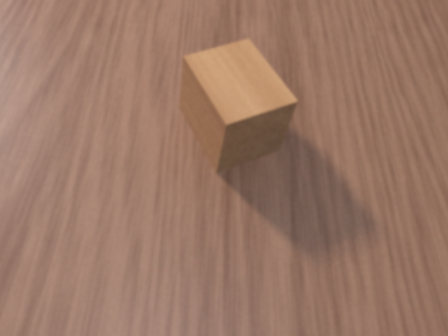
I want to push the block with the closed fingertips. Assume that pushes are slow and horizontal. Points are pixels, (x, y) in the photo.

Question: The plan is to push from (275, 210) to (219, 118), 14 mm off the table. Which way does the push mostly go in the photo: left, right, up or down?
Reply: up

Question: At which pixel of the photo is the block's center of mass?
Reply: (232, 104)

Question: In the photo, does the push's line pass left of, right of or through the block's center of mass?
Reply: Left of it

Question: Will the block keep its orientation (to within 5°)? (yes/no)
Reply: no
